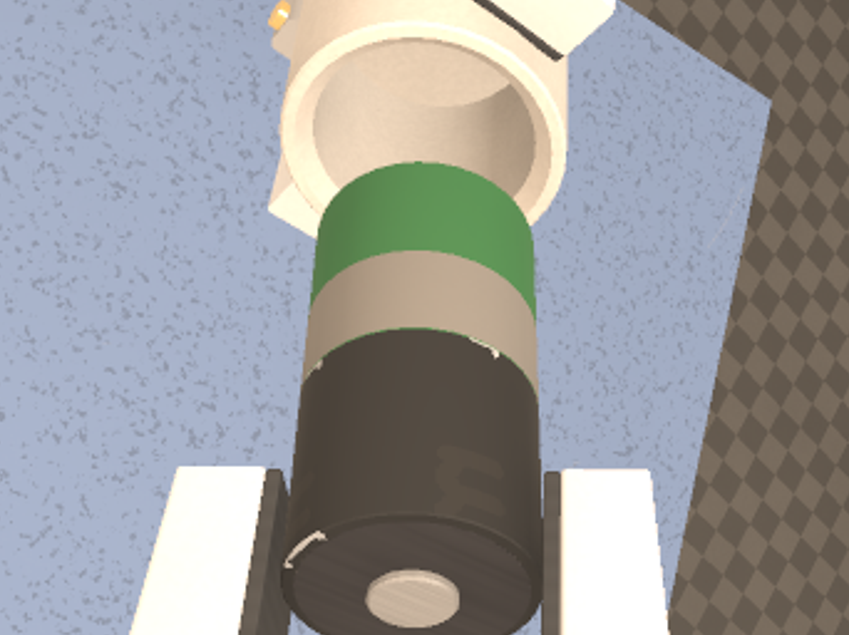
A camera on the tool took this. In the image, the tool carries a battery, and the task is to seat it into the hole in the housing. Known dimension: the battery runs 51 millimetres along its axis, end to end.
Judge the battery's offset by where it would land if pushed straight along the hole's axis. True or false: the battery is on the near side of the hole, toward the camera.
False

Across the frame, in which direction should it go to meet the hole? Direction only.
left

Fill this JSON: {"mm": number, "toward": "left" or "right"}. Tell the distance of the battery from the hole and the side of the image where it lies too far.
{"mm": 1, "toward": "right"}

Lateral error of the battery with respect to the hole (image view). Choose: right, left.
Right

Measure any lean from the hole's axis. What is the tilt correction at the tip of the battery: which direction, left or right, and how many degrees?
Right, 2°

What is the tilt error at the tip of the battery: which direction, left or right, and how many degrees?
Left, 2°
